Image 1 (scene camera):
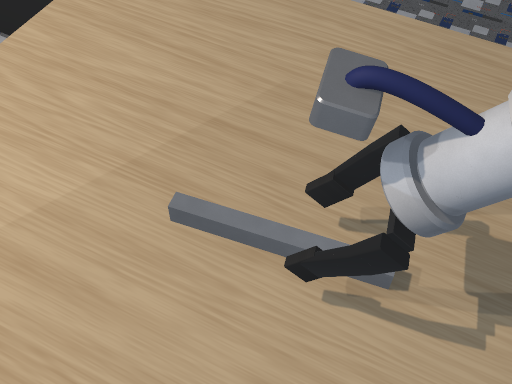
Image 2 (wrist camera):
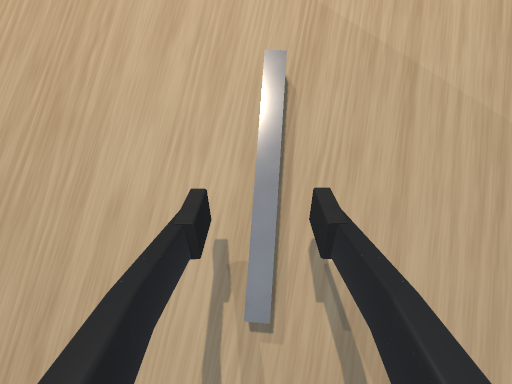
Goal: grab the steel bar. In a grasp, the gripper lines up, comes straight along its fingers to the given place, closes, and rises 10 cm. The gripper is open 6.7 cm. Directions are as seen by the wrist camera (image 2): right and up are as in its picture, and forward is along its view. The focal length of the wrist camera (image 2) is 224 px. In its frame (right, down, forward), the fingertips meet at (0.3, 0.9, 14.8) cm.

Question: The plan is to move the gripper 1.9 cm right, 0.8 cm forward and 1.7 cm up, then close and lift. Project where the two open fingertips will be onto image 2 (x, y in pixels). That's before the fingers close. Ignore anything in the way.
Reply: (238, 180) and (335, 179)

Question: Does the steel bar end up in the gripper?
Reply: No.
